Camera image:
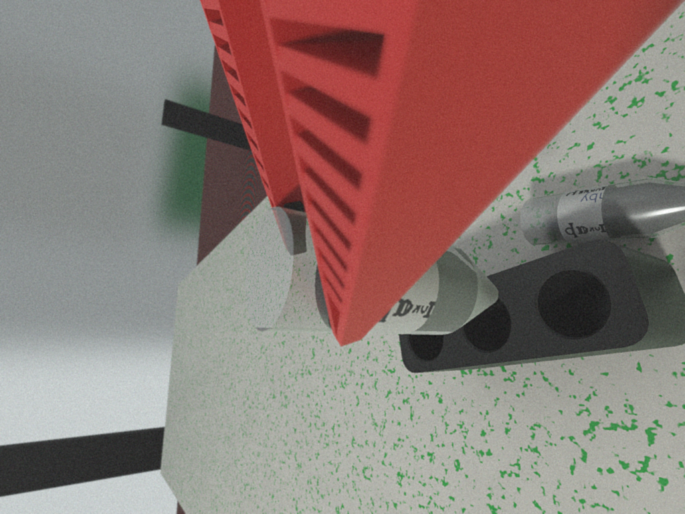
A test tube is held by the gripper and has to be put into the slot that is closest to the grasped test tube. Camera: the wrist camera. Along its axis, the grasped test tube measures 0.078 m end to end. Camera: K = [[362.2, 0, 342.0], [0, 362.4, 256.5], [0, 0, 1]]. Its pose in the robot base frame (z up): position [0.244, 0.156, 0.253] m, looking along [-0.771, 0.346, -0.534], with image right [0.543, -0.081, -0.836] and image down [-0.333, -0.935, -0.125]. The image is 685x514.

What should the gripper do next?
It's lined up and straight, so slide it straight in.
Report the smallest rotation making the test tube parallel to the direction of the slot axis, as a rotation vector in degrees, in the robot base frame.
[0, 0, 0]
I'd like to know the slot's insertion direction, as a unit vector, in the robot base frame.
[0.00, 0.00, -1.00]
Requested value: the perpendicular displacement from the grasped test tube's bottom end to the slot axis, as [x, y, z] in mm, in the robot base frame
[0.1, 0.1, 0.0]
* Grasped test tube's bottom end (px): [489, 294]
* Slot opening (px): [569, 303]
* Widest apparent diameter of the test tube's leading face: 20 px
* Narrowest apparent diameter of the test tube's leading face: 18 px
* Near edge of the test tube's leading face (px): [498, 295]
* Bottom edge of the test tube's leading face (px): [488, 304]
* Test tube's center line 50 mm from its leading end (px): [368, 279]
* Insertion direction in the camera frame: [0.84, 0.12, 0.53]
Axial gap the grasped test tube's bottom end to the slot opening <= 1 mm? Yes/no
No
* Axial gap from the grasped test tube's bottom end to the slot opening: 52.6 mm
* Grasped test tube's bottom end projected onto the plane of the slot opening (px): [569, 303]
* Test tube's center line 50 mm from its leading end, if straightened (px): [368, 280]
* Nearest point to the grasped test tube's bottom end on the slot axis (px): [489, 293]
